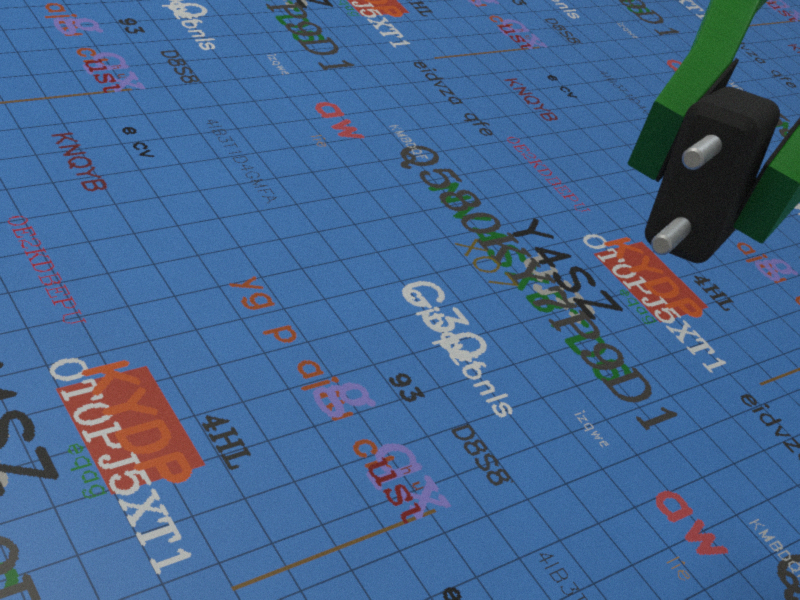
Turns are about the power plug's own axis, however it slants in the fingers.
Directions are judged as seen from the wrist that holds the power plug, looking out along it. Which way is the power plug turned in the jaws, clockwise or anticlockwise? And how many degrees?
10° clockwise
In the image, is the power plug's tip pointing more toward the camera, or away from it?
Toward
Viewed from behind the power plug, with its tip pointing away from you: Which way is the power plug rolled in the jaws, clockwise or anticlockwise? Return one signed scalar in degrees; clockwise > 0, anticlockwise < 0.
10
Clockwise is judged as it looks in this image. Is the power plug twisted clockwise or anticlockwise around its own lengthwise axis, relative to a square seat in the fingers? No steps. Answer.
Anticlockwise
